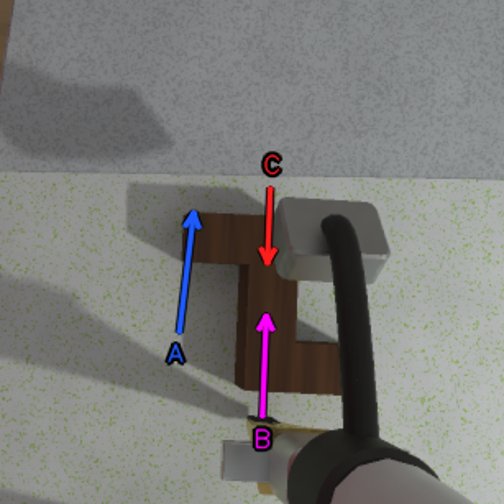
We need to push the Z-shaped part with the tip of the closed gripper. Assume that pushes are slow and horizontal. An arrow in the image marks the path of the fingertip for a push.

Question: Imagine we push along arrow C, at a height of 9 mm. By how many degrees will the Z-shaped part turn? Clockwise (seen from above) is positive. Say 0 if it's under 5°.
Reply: 0

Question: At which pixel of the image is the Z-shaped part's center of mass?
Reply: (266, 302)

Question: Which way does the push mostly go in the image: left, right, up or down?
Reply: down

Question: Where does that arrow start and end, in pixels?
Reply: From (270, 188) to (267, 262)
